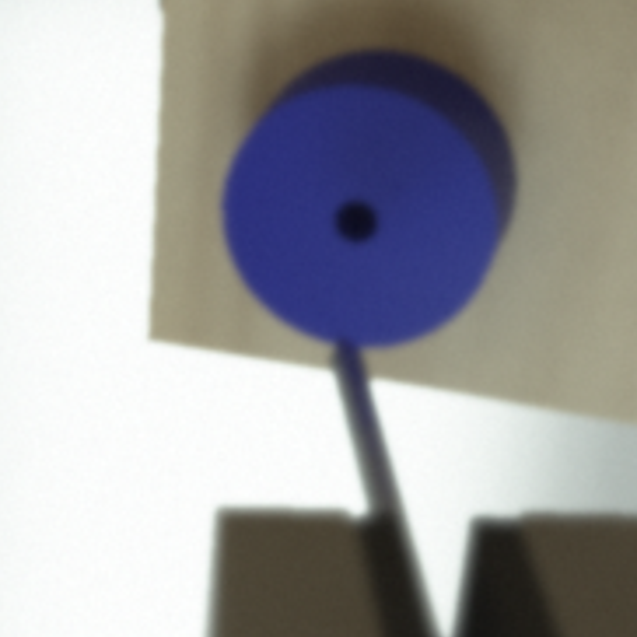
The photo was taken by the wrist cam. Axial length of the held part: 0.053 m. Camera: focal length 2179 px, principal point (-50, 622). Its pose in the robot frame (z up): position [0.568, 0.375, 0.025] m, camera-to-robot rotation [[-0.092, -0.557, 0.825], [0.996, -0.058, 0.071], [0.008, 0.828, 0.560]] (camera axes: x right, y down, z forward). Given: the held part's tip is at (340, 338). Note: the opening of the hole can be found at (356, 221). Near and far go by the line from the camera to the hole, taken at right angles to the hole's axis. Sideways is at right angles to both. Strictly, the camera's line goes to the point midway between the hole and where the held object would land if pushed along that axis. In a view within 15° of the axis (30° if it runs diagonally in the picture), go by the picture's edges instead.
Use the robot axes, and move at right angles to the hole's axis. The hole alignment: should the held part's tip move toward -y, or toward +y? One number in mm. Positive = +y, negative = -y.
-1.1
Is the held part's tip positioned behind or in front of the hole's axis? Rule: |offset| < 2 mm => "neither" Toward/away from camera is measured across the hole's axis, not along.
Behind
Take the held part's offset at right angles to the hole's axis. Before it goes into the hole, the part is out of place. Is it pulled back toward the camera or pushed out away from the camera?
Pushed out
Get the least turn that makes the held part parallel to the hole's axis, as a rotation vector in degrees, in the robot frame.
[-1, 1, 20]
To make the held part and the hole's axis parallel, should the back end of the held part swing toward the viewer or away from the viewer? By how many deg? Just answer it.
9 degrees away
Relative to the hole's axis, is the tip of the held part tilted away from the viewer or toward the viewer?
Away
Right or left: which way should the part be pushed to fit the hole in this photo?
It should be pushed to the left.
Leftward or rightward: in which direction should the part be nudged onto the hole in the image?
Leftward
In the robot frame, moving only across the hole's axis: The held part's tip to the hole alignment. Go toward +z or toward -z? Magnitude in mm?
3.8 mm -z
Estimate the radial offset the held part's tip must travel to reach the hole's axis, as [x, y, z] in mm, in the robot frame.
[0.5, -1.1, -3.8]
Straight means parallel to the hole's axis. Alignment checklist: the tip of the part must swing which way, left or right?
right
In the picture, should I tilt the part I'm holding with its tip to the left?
No
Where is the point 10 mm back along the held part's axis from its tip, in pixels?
(362, 419)
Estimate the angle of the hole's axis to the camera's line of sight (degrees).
26
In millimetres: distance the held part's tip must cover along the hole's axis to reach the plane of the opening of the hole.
7.5 mm
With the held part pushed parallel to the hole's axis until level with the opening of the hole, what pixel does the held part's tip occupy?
(370, 284)
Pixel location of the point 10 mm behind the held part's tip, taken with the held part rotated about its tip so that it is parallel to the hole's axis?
(296, 417)
